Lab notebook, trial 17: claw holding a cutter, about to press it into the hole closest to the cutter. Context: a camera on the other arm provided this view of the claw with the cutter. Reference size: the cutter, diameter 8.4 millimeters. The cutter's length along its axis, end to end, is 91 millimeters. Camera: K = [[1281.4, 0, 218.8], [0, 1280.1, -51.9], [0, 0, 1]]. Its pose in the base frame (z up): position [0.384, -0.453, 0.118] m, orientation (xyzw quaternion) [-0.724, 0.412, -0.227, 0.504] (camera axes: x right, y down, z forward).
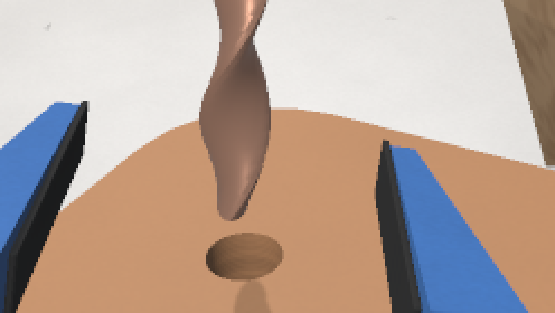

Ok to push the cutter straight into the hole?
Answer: No. Swing the cutter's rear end 5.9 degrees to the left, pivoting on its bottom. Move the cutter 0.7 mm to the right. Then slide it straight in.

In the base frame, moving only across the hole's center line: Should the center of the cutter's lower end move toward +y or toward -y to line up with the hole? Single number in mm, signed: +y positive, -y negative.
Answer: -0.7

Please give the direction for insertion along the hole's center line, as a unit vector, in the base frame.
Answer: [0.00, 0.00, -1.00]

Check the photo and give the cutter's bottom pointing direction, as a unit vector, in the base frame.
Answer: [-0.08, 0.07, -0.99]

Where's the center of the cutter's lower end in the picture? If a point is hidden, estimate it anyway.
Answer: (233, 201)

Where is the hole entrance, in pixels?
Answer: (244, 256)

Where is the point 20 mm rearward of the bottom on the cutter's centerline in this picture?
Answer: (236, 50)

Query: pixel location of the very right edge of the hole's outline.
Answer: (283, 252)

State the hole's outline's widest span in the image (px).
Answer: 78 px

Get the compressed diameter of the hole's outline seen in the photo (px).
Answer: 47 px

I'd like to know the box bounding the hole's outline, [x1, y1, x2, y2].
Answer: [205, 232, 282, 280]

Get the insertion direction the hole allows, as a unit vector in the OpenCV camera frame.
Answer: [0.09, 0.92, 0.39]

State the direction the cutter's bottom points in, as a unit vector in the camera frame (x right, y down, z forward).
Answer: [-0.01, 0.93, 0.37]

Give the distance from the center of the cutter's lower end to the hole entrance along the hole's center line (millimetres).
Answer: 7.7 mm

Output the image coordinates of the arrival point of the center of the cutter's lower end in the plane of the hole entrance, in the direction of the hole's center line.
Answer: (238, 255)
